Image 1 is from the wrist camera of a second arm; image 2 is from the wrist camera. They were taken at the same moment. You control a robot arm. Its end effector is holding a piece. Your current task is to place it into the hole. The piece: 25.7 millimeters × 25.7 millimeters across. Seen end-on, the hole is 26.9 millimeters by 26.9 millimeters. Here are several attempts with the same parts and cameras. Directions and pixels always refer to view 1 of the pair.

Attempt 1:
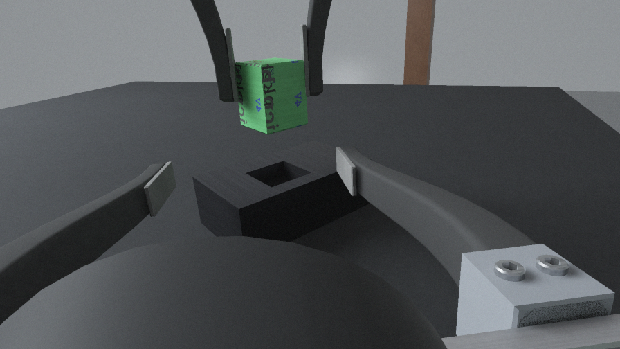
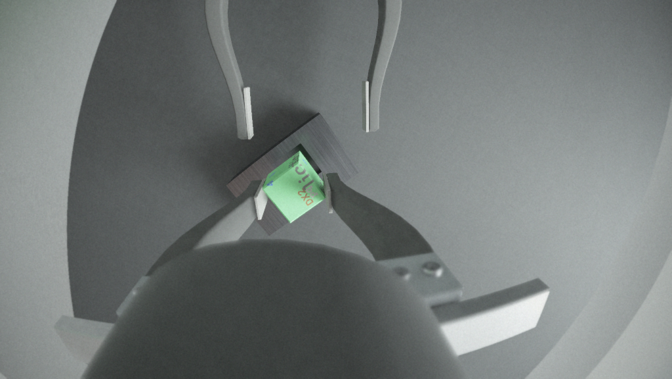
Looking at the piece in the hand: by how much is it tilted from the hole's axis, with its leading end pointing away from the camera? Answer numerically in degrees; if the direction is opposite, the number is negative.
0
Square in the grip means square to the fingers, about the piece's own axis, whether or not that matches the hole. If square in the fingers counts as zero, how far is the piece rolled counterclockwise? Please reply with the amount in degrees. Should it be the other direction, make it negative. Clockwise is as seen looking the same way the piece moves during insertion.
31

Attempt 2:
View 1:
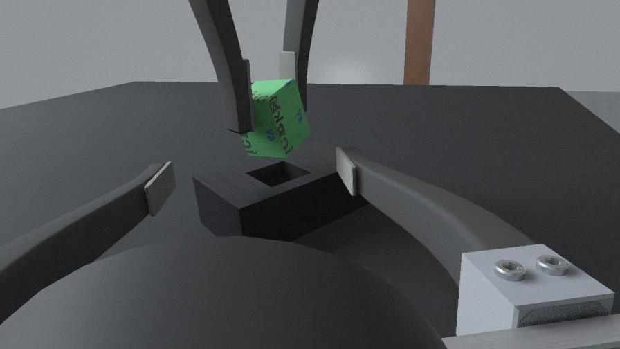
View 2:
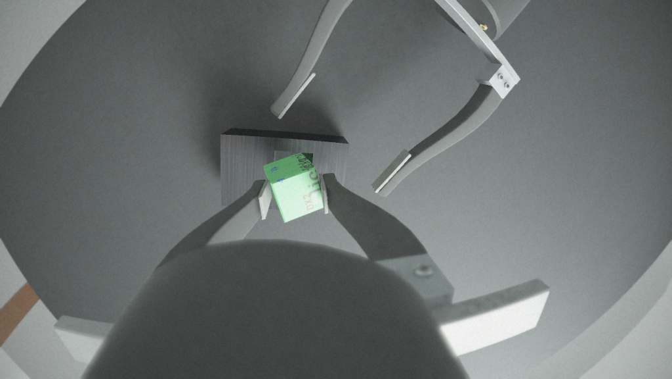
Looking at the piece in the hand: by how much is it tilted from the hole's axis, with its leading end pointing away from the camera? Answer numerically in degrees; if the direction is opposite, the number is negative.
8
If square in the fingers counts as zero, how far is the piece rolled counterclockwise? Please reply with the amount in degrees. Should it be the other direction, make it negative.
10
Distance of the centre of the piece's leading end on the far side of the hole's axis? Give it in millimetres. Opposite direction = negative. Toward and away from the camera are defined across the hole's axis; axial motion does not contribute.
1.2

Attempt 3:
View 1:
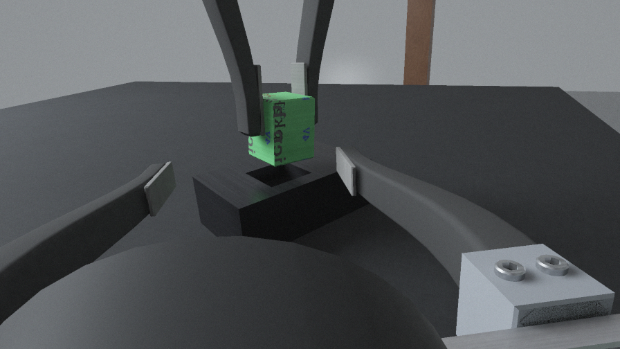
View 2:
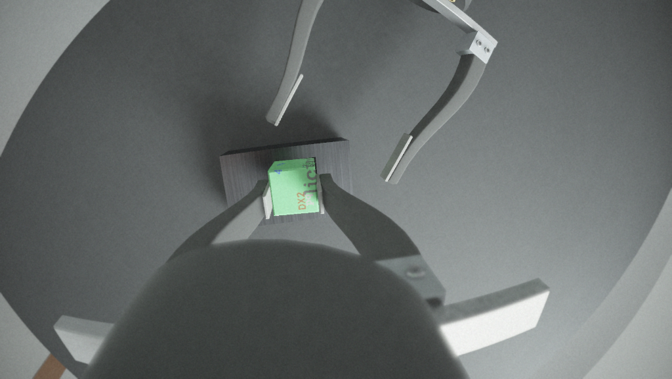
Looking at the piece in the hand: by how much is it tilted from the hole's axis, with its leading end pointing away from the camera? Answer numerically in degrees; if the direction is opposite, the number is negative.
-2
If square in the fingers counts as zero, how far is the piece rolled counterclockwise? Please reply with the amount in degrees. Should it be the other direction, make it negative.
0
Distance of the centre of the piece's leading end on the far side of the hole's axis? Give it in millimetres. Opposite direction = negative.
-1.1
